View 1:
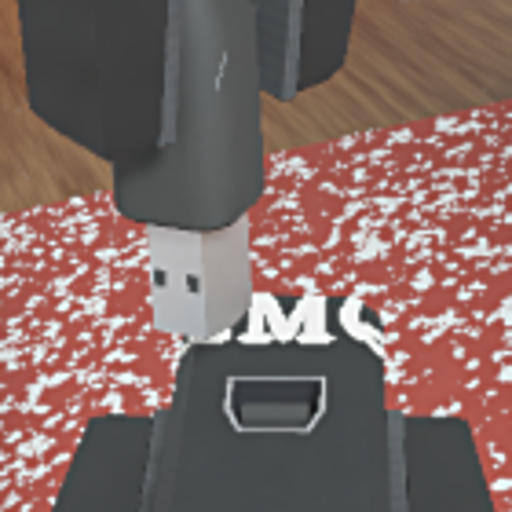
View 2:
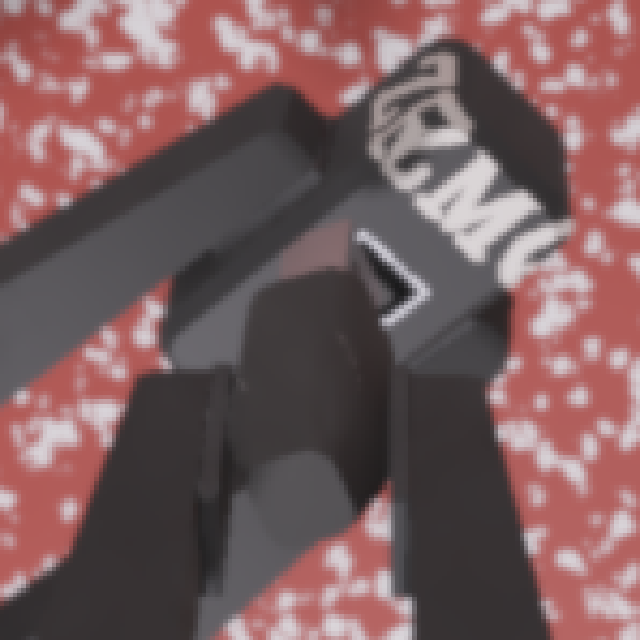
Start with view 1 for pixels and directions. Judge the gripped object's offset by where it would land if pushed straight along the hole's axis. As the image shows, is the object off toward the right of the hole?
No
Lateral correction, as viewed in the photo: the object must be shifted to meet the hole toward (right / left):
Right
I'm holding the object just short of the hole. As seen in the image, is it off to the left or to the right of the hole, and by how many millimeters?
To the left, 7.1 mm
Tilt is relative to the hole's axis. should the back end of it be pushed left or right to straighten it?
right
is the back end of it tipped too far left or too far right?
left
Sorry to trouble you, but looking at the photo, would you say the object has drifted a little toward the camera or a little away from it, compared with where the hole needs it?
away
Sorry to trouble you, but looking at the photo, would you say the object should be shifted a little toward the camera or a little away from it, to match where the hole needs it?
toward
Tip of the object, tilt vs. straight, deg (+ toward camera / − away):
3°
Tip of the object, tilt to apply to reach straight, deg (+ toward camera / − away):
-3°
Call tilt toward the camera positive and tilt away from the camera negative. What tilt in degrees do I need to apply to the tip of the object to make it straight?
-3°
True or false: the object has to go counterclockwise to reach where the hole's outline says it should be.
True.
